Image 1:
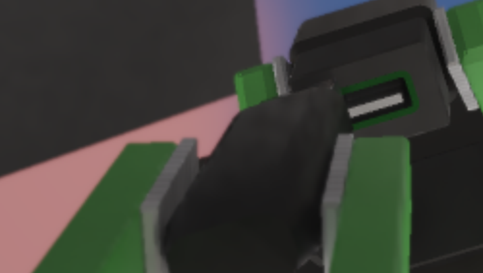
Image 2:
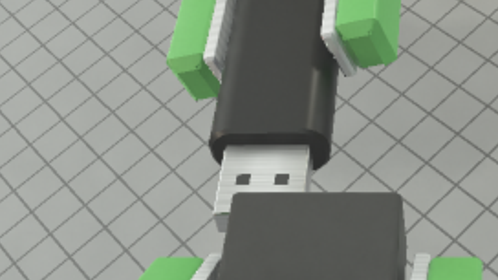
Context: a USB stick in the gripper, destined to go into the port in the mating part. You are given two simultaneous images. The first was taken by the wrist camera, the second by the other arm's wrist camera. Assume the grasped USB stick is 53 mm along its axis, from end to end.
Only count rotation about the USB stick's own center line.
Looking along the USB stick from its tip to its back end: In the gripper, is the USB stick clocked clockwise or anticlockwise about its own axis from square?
Clockwise
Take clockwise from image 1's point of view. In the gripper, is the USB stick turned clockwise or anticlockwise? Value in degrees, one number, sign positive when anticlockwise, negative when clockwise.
17
